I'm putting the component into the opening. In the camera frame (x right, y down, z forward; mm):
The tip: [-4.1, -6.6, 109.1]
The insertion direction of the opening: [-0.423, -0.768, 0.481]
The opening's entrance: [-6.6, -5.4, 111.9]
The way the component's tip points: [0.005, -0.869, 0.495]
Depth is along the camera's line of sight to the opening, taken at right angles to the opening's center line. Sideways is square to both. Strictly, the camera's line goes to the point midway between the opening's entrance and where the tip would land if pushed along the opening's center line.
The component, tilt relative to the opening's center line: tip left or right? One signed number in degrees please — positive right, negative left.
25

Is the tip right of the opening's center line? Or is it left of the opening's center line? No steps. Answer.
Right

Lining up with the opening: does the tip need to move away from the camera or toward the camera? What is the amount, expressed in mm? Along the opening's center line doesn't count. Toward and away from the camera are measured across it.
Away, 2.5 mm
